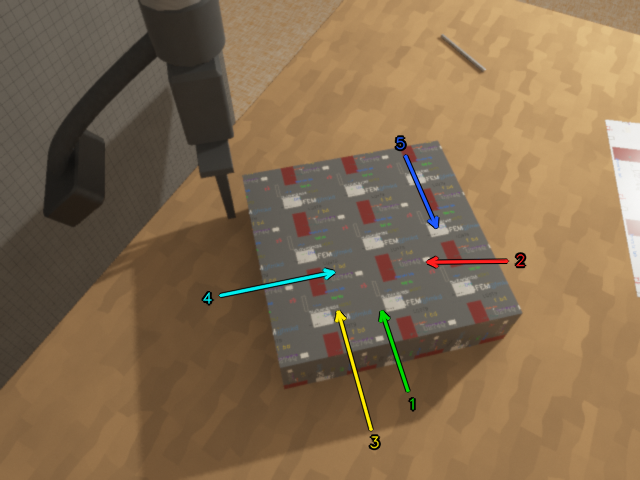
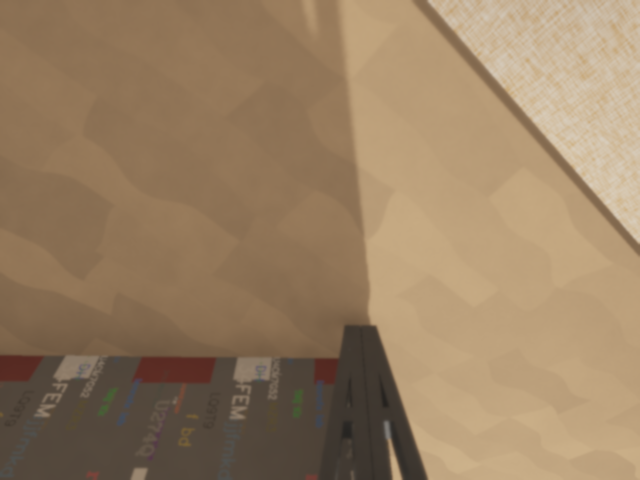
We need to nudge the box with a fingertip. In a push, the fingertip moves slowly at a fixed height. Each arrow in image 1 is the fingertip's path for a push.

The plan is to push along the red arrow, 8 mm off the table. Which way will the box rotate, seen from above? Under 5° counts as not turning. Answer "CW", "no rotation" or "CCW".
no rotation
